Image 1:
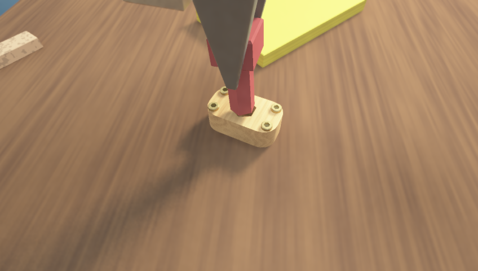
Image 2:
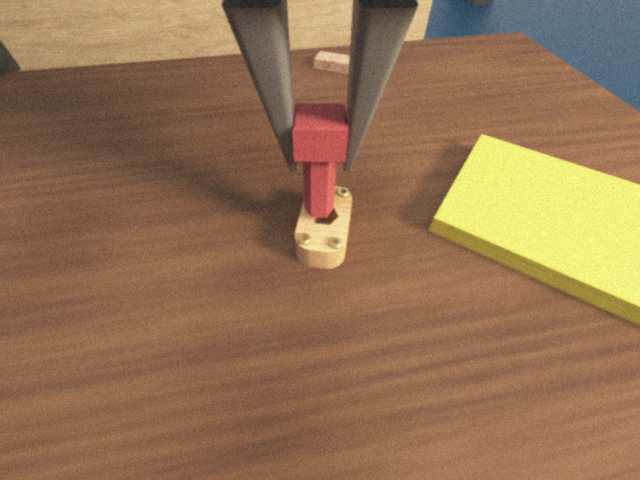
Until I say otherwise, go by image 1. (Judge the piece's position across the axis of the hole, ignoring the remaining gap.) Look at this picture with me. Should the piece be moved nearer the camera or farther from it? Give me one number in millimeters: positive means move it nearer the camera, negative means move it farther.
-3 mm
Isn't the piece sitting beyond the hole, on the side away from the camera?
No
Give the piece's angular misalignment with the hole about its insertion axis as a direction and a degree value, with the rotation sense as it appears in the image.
anticlockwise 9 deg
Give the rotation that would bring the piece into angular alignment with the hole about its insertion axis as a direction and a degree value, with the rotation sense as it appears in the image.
clockwise 9 deg
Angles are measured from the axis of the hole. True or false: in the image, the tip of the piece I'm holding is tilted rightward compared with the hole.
True
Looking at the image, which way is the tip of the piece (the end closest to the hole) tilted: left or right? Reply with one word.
right
